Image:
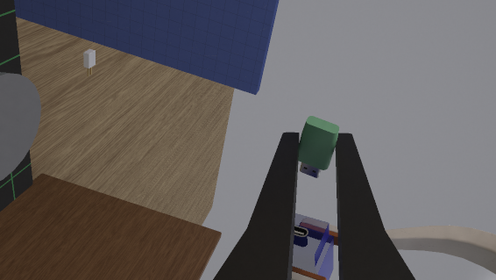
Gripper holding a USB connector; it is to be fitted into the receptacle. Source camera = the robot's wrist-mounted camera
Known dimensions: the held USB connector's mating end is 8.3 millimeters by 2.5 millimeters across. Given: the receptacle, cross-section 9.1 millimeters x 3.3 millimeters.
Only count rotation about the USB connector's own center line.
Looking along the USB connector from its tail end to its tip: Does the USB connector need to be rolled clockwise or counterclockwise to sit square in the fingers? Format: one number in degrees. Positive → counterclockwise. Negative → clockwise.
17.9
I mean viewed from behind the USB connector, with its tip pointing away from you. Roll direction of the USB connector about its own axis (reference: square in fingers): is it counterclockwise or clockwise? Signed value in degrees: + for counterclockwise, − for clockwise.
-17.9
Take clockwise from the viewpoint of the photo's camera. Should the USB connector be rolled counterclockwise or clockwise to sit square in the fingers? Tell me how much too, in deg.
17.9° counterclockwise
